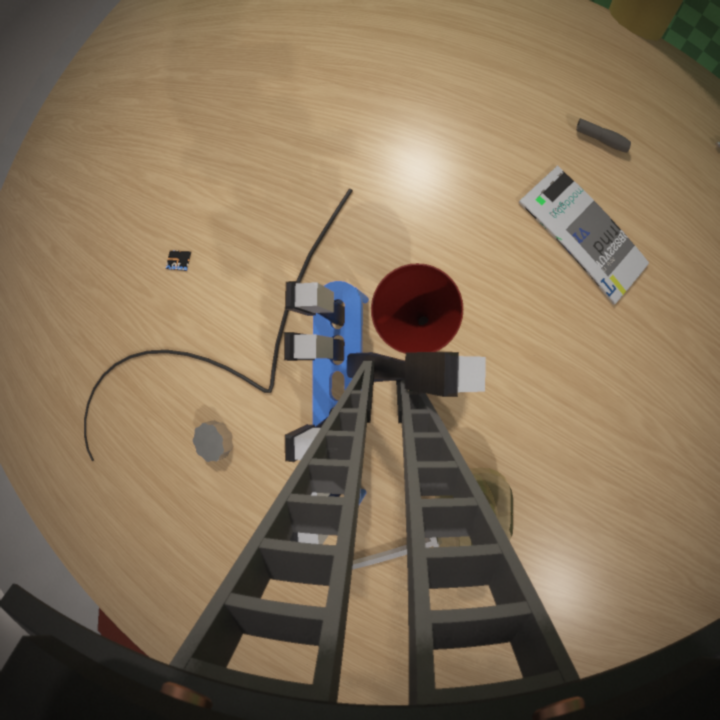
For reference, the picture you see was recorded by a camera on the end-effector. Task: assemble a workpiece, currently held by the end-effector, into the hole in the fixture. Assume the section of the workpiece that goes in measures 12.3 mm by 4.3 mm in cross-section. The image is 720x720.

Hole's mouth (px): x=336, y=386
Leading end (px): x=349, y=365
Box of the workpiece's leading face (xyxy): [346, 357, 351, 372]
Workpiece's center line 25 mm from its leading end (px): x=363, y=366
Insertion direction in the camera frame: [0.23, -0.01, 0.97]
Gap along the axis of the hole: 0.015 m
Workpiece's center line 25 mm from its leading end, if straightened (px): x=334, y=366
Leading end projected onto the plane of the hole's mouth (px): x=356, y=364
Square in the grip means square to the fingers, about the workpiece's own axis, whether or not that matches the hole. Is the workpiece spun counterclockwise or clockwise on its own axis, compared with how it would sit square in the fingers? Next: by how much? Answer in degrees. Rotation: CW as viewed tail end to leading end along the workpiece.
0.5 degrees clockwise
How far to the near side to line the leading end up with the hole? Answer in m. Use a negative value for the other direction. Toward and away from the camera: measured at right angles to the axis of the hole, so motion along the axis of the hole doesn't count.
-0.013
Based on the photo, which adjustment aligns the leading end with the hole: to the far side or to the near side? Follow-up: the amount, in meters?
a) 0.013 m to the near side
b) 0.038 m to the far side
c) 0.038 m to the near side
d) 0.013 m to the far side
d
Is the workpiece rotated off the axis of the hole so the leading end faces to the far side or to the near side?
Far side
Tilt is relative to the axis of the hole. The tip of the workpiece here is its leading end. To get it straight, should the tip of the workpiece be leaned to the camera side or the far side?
Lean it 29.3° to the camera side.
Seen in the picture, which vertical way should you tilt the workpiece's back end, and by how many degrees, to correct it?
Up, 5.3°
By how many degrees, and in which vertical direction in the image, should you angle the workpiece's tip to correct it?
5.3° down
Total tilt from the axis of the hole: 29.7 degrees
